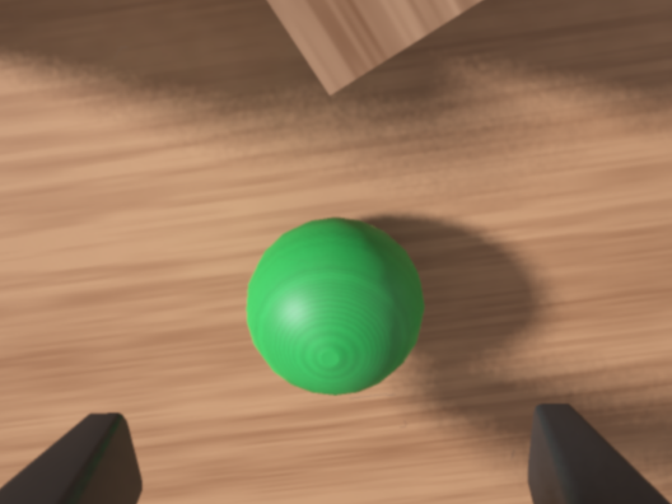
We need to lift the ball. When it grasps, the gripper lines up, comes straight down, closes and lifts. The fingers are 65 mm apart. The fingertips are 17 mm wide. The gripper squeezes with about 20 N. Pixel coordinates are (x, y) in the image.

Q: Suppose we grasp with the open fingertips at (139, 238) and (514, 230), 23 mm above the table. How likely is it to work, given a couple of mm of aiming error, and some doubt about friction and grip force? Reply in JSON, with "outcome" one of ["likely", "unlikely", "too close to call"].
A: {"outcome": "unlikely"}
